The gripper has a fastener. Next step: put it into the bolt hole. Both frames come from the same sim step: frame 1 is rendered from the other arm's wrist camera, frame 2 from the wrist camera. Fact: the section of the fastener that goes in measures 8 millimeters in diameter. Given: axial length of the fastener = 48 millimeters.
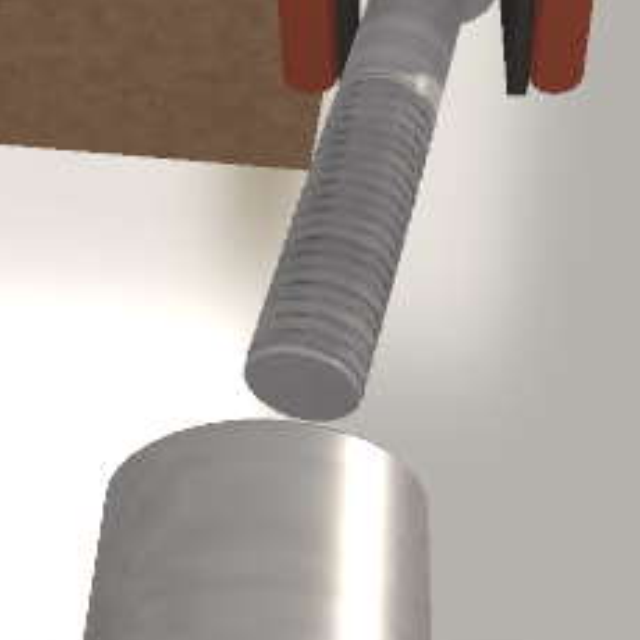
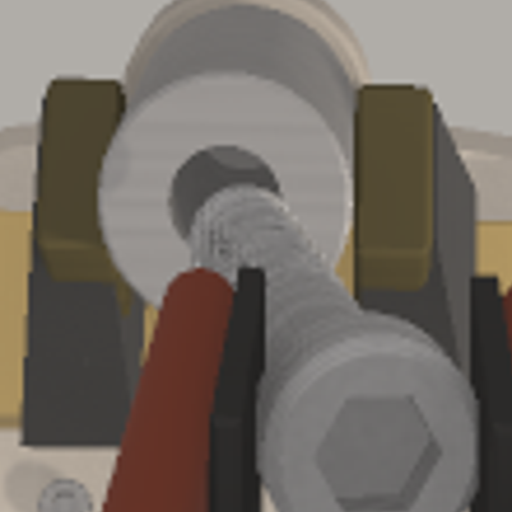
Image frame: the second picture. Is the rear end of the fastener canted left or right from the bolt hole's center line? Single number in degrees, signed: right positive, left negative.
11.8
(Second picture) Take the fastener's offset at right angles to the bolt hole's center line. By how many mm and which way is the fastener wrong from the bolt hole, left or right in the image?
2 mm right
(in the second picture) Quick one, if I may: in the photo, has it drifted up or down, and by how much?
Down, 1 mm
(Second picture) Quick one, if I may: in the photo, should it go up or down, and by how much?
Up, 1 mm
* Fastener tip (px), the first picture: (301, 387)
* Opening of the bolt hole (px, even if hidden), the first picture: (267, 504)
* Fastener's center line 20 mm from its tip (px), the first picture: (369, 161)
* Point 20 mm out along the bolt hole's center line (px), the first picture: (284, 245)
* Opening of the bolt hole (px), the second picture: (224, 202)
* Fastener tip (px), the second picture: (241, 238)
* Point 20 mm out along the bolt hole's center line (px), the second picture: (207, 273)
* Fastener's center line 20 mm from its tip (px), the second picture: (289, 315)
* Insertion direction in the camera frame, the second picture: [0.03, 0.01, 1.00]
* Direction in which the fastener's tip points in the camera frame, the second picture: [-0.17, 0.01, 0.99]
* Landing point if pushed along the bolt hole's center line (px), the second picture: (246, 212)
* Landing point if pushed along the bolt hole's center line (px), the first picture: (295, 498)
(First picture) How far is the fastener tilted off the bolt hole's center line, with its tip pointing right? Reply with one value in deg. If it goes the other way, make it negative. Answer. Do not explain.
-11.8
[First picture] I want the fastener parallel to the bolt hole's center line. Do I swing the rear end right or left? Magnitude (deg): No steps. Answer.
11.8 deg left
